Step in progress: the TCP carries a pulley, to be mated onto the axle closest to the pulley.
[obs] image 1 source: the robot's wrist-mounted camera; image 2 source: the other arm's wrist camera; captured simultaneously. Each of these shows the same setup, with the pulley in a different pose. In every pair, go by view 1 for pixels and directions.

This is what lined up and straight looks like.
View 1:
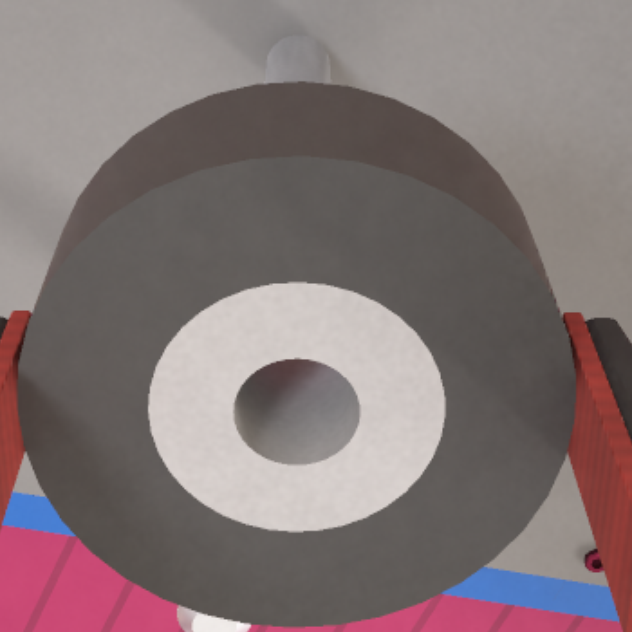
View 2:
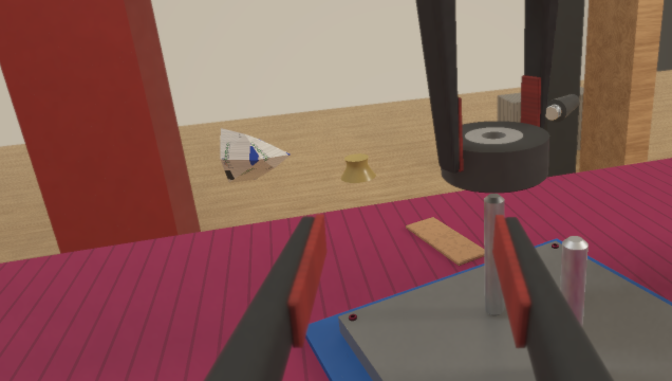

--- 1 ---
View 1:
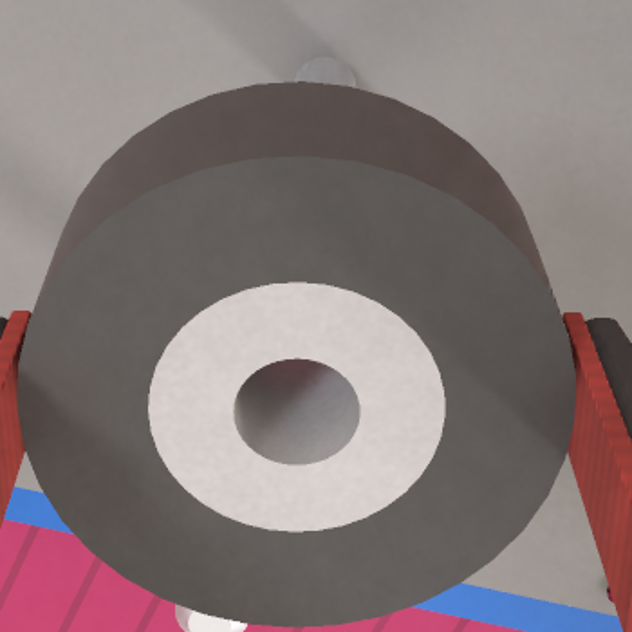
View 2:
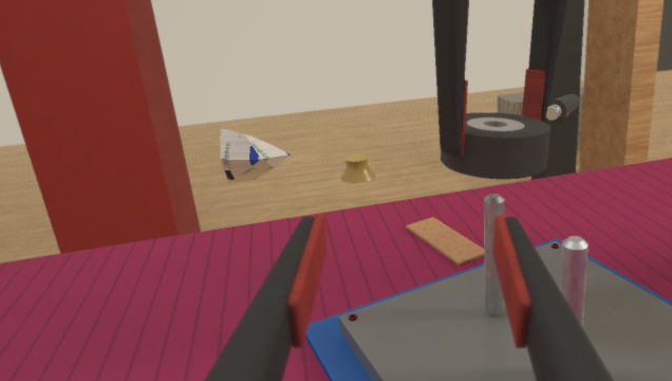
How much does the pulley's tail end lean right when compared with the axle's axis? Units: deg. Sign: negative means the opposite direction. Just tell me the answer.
5
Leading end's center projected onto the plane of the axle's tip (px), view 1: [308, 243]
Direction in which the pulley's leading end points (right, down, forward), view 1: [0.00, -0.43, 0.91]
